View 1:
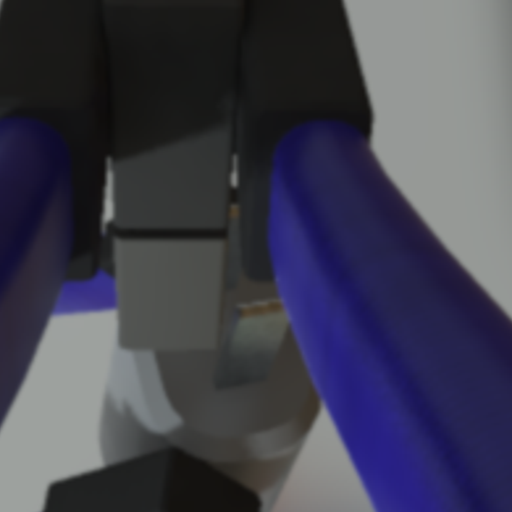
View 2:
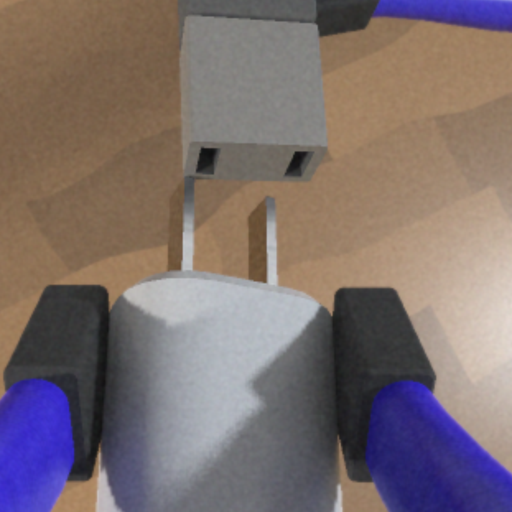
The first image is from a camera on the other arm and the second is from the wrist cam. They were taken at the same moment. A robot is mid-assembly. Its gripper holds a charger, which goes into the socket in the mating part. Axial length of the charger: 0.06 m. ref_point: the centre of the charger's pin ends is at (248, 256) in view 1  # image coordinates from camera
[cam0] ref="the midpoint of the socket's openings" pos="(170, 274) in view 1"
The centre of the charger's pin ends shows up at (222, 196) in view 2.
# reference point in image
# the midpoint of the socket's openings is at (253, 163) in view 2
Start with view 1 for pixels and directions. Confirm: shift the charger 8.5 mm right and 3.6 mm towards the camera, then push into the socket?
Not yet. That move goes the wrong way. Swing the charger's tail end 7° right and 3° towards the camera, pivoting on its tip. Roll it 15° counterclockwise, as seen from its tail end. Shift the charger 8.5 mm left and 3.6 mm towards the camera. Then guide it straight in.
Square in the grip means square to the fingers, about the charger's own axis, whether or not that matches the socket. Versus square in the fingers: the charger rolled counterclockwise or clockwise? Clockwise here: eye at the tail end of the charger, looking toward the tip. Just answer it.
Clockwise
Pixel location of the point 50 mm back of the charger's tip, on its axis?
(188, 444)
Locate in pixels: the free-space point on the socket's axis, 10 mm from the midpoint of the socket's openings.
(170, 325)
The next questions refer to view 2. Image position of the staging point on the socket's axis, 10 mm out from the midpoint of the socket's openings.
(257, 231)
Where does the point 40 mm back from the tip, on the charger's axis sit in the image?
(220, 465)
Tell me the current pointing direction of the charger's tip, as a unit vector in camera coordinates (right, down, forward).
[0.00, -0.93, 0.36]
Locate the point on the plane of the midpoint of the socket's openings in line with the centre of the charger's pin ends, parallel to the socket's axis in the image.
(222, 190)
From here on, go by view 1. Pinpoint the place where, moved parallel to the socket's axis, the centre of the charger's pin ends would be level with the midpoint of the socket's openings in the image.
(249, 251)
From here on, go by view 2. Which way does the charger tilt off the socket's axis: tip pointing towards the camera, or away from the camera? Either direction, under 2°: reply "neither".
Away
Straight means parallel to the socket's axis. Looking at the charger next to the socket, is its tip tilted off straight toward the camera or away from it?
Its tip is tilted off away from the camera.
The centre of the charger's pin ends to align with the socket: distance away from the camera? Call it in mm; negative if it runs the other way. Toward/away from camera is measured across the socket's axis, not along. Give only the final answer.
-8.0
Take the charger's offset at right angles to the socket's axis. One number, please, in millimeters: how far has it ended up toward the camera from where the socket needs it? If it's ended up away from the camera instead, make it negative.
-8.0 mm
